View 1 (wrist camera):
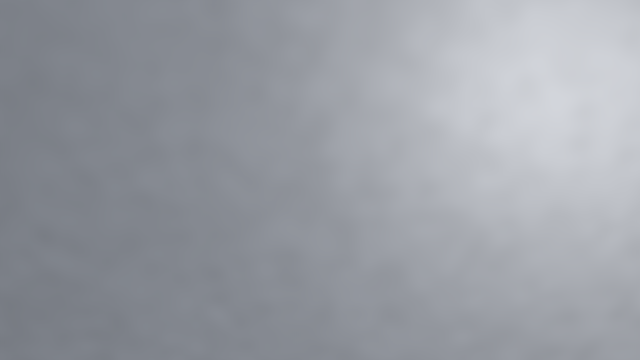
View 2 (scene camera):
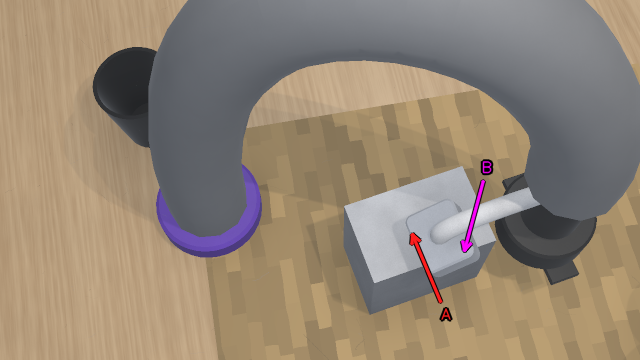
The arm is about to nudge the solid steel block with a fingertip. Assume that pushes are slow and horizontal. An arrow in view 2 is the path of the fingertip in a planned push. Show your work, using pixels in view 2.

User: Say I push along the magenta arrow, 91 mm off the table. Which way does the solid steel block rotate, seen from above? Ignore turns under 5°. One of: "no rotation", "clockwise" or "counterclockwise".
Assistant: Center of mass: (414, 243)
Path: (483, 181) to (464, 250)
Looking along the push, its line passes 37 mm left of the center of mass.
Pushing on the left turns it clockwise.
Answer: clockwise
